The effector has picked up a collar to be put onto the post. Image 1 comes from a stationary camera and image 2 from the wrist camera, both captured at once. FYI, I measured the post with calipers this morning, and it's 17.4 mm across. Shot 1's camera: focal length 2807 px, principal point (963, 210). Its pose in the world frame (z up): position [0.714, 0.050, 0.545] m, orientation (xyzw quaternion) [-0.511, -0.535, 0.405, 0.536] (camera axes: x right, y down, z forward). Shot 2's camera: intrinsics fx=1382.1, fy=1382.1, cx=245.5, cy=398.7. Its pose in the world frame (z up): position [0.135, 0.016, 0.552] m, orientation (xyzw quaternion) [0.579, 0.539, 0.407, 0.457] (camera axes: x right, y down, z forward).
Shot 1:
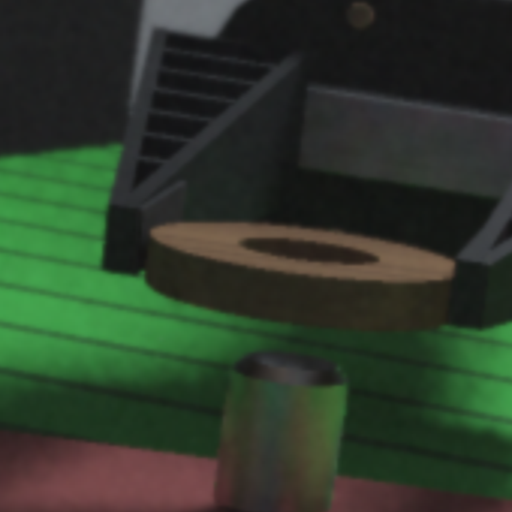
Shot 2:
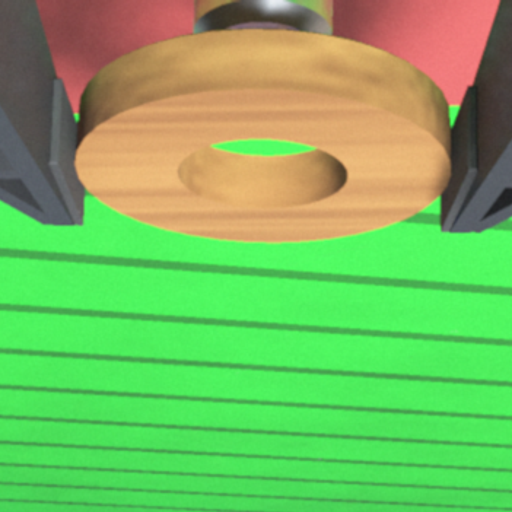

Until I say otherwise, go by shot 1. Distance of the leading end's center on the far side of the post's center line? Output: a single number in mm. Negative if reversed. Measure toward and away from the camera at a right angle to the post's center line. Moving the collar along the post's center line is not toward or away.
-0.5

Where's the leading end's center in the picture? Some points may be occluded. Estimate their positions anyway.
(302, 299)

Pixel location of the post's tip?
(291, 360)

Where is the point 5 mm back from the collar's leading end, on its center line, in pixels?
(306, 266)

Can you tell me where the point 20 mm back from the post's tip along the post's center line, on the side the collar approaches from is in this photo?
(310, 229)

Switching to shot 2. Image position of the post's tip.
(262, 49)

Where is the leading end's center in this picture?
(264, 120)

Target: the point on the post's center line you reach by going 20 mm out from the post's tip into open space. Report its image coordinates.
(259, 198)

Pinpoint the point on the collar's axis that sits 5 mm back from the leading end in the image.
(263, 157)

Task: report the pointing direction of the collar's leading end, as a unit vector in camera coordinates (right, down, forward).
[0.03, -0.97, 0.25]

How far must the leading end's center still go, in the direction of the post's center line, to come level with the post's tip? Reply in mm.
9.5 mm

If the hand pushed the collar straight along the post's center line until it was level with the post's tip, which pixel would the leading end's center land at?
(265, 51)

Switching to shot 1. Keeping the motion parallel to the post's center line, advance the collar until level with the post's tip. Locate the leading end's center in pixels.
(293, 361)
